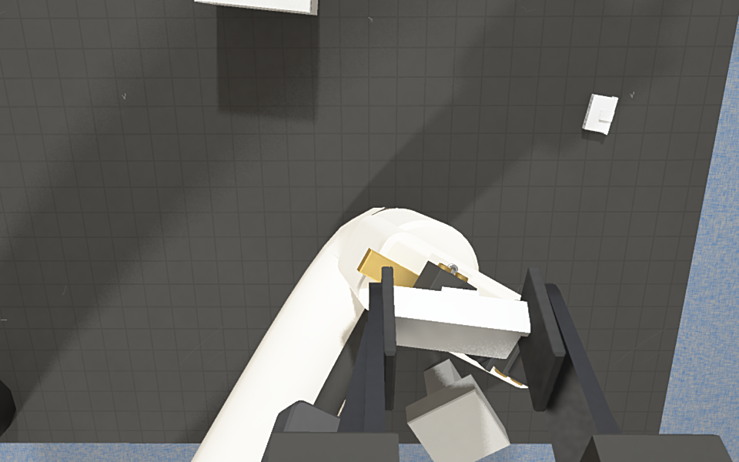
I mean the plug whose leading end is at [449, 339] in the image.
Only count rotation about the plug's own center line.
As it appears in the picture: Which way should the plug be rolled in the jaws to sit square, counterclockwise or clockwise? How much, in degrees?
Counterclockwise, 7°
